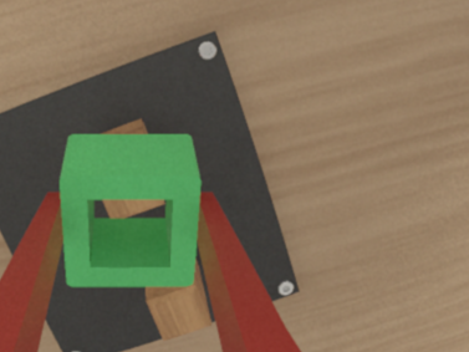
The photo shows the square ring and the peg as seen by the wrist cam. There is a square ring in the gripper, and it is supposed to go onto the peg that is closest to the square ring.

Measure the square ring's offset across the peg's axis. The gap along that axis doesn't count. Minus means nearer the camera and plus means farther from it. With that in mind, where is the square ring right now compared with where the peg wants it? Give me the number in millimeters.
-12 mm

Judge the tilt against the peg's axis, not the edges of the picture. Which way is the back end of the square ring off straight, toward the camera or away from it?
Away from the camera, by 10°.

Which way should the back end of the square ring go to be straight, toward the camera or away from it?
Toward the camera, by 10°.

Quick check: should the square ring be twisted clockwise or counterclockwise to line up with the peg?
counterclockwise
